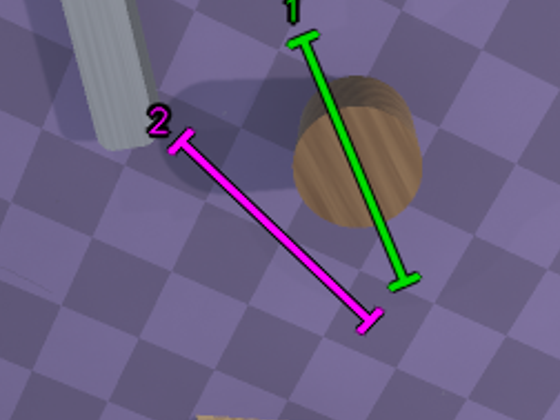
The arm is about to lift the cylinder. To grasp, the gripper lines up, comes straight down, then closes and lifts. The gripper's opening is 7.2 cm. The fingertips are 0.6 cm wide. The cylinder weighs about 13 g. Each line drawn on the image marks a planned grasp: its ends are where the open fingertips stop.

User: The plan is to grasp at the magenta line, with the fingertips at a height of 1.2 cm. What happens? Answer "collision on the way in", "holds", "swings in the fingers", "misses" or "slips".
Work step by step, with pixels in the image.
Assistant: Open fingertips: (181, 141) and (369, 320)
Way in: clear.
Between the pads: nothing. They close 1.4 cm to the side of it.
Answer: misses
